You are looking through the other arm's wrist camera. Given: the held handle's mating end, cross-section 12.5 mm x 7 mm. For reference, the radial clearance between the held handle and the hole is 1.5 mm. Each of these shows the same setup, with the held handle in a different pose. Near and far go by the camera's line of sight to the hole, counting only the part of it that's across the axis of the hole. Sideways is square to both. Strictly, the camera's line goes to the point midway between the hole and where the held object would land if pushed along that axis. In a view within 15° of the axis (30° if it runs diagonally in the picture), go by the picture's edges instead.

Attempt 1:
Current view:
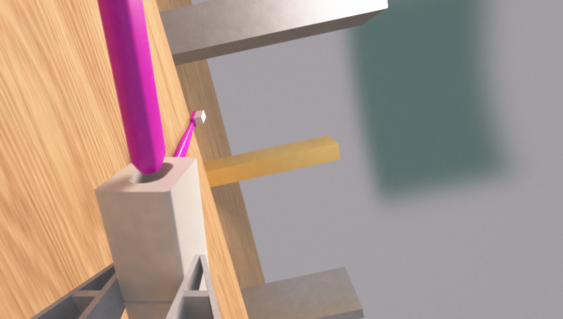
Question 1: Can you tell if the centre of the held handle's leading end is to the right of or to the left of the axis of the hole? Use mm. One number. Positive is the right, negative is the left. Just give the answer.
0.0

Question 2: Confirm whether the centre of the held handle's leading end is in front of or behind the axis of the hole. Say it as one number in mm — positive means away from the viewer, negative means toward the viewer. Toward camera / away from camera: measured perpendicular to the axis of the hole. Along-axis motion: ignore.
0.0

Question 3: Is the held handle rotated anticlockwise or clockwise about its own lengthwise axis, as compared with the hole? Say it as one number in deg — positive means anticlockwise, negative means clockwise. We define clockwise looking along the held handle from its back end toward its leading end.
0.0
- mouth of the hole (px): [152, 171]
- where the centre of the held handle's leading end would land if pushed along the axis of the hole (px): [152, 171]

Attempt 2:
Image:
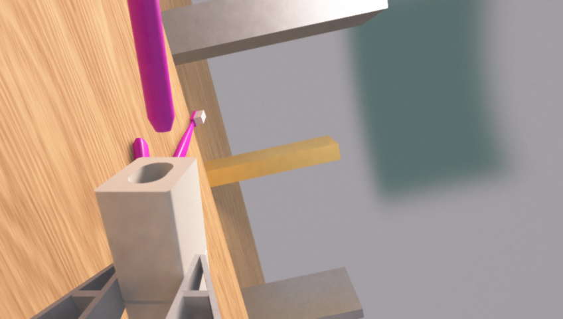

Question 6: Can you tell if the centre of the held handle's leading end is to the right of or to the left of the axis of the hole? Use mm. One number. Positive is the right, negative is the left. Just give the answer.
4.8

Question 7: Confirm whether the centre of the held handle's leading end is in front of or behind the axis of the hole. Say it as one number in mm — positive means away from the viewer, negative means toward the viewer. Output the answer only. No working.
1.1

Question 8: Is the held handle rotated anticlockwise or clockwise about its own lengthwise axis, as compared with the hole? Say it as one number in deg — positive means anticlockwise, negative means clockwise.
23.2
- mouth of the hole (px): [152, 171]
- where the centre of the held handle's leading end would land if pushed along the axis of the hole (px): [169, 167]

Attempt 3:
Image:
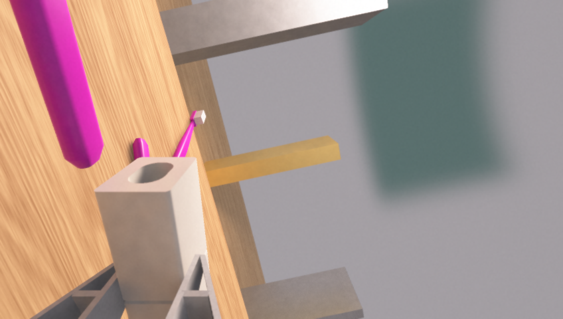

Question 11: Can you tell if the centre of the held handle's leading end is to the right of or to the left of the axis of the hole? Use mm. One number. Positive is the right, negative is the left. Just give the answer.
-15.4

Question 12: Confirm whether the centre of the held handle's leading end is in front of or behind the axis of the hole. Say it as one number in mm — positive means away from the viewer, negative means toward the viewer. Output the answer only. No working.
14.3

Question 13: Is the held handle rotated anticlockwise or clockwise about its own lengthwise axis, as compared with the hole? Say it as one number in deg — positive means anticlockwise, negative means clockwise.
0.4
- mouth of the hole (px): [152, 171]
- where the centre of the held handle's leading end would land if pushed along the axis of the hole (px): [89, 167]

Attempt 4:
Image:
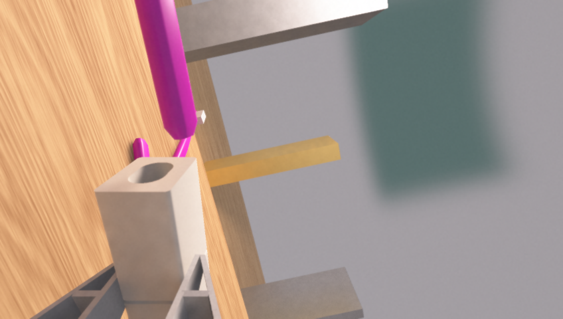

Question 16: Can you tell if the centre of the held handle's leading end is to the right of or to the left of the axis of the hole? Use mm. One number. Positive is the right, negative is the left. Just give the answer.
10.4

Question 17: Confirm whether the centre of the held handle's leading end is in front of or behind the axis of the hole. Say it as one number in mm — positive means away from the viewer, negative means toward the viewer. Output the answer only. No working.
4.9

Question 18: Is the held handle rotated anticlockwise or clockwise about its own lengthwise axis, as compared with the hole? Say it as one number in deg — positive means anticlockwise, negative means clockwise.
-11.9
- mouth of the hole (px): [152, 171]
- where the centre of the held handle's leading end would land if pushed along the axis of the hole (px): [187, 161]

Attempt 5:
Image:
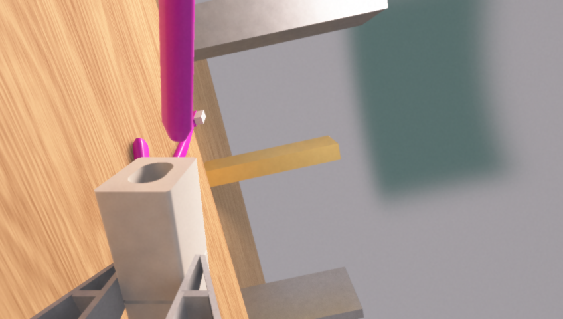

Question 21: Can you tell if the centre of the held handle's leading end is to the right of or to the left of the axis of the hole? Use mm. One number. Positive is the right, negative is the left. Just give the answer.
8.2

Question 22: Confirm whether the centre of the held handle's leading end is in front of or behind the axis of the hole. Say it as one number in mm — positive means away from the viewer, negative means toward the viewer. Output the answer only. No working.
2.1

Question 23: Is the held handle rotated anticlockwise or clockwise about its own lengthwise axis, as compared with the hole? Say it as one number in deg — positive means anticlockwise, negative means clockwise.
33.9
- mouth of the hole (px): [152, 171]
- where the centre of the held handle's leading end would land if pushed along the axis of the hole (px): [180, 165]

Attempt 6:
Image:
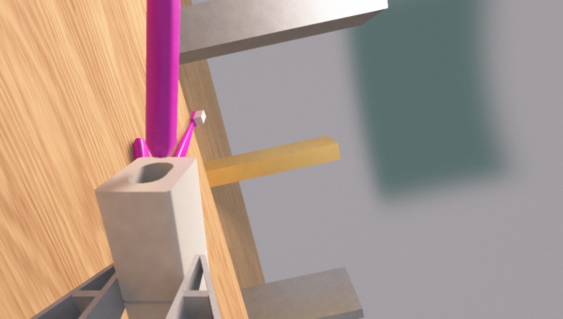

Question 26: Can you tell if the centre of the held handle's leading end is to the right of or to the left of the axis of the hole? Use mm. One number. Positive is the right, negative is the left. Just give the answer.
3.3

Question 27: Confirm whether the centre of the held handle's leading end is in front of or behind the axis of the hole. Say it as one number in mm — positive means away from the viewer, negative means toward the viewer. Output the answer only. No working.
3.1

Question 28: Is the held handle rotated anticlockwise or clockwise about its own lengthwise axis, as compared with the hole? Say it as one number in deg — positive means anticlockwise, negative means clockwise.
5.6
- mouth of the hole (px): [152, 171]
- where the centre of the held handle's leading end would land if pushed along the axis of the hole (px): [163, 166]

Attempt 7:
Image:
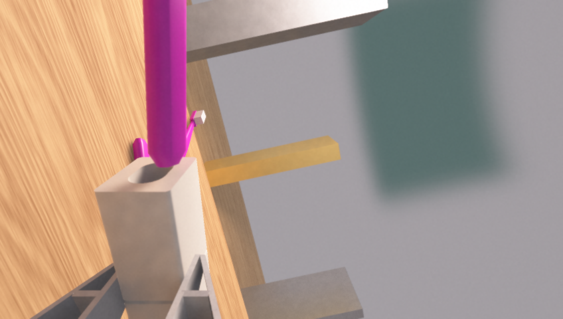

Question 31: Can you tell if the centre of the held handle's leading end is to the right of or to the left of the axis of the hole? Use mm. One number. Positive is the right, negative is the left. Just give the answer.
4.6

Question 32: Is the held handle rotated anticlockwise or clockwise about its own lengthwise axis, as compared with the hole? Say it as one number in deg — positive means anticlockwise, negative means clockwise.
-14.8
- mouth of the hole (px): [152, 171]
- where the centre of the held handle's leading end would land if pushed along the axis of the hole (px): [169, 171]

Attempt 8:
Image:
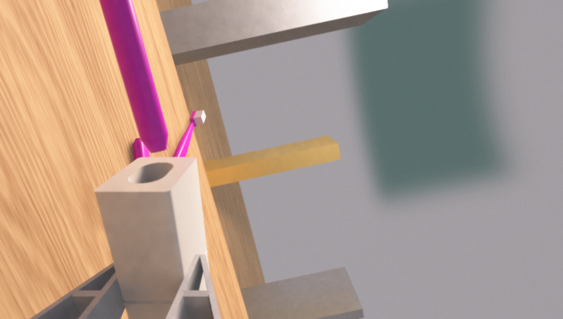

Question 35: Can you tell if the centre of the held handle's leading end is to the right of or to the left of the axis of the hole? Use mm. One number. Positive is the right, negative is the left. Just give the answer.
2.6

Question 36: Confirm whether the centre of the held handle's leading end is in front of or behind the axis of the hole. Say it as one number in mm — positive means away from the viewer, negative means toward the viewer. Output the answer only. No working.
-2.7

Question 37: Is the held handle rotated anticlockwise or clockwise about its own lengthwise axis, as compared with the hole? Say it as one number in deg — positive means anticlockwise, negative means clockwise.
26.7
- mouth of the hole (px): [152, 171]
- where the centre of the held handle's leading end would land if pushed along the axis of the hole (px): [162, 173]
